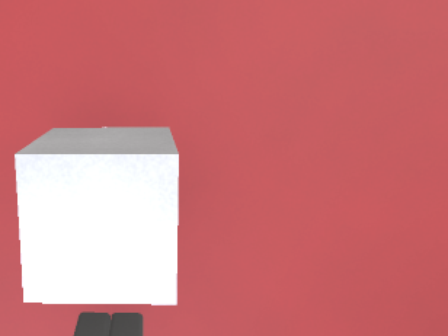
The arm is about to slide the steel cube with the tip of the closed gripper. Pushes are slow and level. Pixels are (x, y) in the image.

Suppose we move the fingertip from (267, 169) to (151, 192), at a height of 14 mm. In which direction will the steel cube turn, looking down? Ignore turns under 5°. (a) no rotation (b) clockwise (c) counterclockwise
a
